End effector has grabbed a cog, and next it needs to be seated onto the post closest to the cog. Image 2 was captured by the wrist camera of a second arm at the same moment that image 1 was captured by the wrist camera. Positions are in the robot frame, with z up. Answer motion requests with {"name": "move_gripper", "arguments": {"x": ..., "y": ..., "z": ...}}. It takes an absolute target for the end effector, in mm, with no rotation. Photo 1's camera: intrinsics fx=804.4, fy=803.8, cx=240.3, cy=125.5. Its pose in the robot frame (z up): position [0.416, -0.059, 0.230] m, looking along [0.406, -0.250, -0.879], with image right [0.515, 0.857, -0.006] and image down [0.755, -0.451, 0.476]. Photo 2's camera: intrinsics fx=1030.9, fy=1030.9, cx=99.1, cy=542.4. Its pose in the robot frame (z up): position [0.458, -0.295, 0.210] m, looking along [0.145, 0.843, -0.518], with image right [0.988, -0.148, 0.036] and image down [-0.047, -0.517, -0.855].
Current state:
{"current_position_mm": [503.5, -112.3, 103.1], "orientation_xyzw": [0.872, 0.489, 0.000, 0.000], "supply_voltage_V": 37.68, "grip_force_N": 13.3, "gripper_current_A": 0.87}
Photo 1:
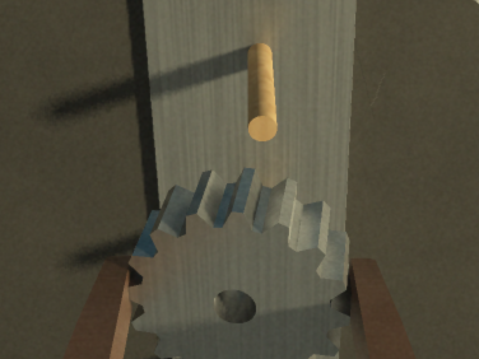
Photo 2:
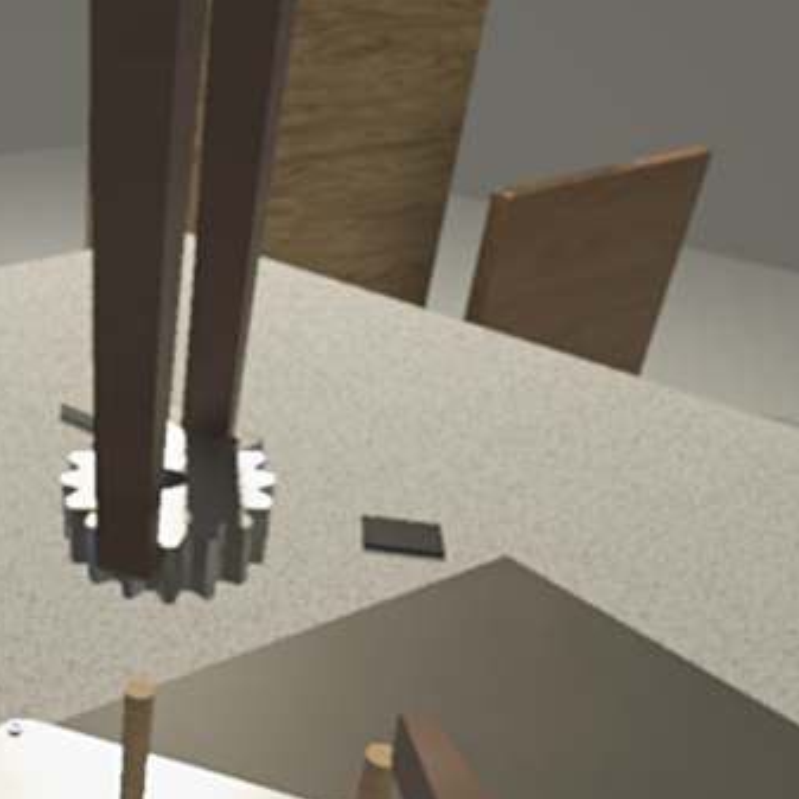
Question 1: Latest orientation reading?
[0.872, 0.489, 0.000, 0.000]

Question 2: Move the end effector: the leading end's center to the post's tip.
{"name": "move_gripper", "arguments": {"x": 501.5, "y": -106.3, "z": 56.7}}
